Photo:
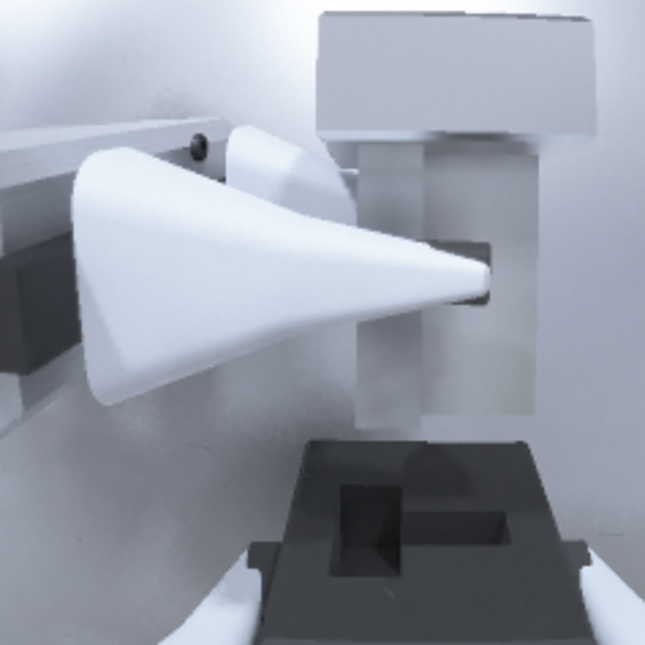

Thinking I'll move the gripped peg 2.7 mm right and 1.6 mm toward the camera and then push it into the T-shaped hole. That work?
Not yet. That move goes the wrong way. Tilt the gripped peg's rear end 12° toward the camera, pivoting on its leading end. Move the gripped peg 2.7 mm left and 1.6 mm toward the camera. Then push it straight in.
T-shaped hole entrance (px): [421, 527]
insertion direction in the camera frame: [0.00, 0.97, 0.25]
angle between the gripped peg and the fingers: 88°
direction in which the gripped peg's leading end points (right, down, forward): [-0.01, 1.00, 0.04]
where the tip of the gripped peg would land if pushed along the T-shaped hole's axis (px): [439, 522]
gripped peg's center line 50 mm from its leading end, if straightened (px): [453, 64]
